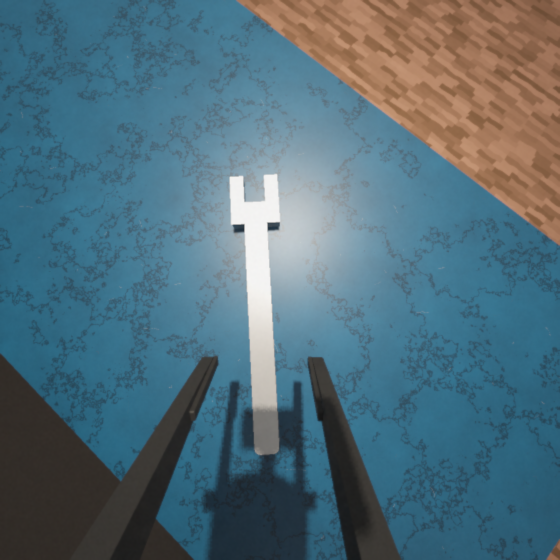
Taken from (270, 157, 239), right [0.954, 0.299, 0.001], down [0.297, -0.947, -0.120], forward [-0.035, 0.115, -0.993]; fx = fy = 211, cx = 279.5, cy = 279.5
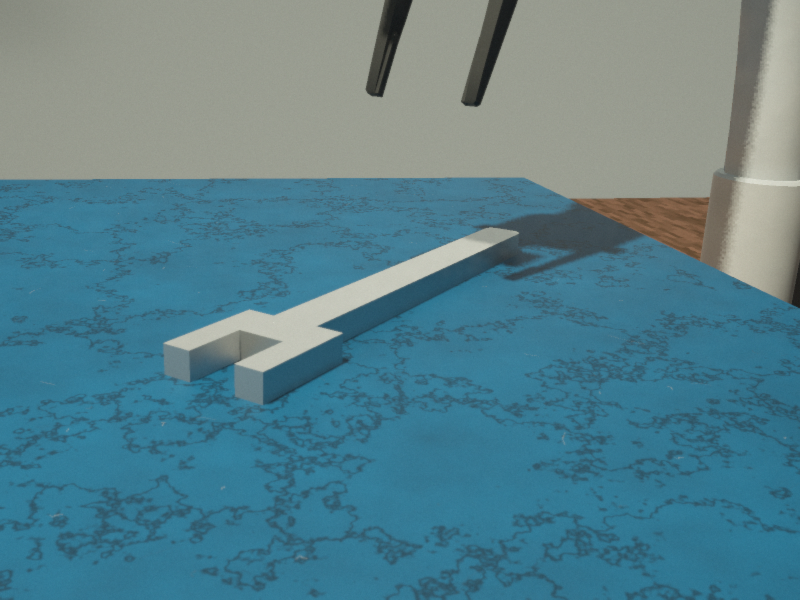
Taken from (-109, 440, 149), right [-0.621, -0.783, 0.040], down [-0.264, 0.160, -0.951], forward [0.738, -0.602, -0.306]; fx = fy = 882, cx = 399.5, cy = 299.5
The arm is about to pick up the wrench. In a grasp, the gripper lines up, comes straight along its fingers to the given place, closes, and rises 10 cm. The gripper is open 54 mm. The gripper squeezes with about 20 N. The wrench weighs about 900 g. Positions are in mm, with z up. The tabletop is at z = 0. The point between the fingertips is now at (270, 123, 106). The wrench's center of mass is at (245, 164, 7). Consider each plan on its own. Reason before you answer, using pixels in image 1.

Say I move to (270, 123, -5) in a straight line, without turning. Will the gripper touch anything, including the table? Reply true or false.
Path of the gripper's tip: (263, 359) to (270, 334)
Height above the table: 106 mm to -5 mm
After 106 mm, a finger hits the table at (295, 337).
Answer: true

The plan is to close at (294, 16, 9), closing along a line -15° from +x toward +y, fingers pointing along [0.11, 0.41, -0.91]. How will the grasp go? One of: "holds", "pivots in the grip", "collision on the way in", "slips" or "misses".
Open fingertips: (237, 432) and (283, 463)
Their height above the table: 9 mm
Way in: clear.
The fingers overlap it by 6 mm from their tips.
They meet a corner or a slope.
That's too steep for friction to hold.
Answer: slips

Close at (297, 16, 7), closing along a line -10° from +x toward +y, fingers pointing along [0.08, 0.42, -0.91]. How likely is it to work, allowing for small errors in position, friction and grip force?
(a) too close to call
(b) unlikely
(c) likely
Open fingertips: (240, 434) and (287, 461)
Their height above the table: 7 mm
Way in: clear.
The fingers overlap it by 7 mm from their tips.
They meet a corner or a slope.
That's too steep for friction to hold.
Answer: b

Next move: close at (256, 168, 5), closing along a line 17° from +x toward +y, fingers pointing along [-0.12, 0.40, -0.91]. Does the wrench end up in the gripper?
Open fingertips: (246, 292) and (295, 292)
Their height above the table: 5 mm
Way in: clear.
The fingers overlap it by 12 mm from their tips.
Width at the pads: 24 mm
Once gripped, the pads press on it head-on.
Weight: about 900 g
Center of mass: (259, 291)
The pads can hold that.
Answer: Yes
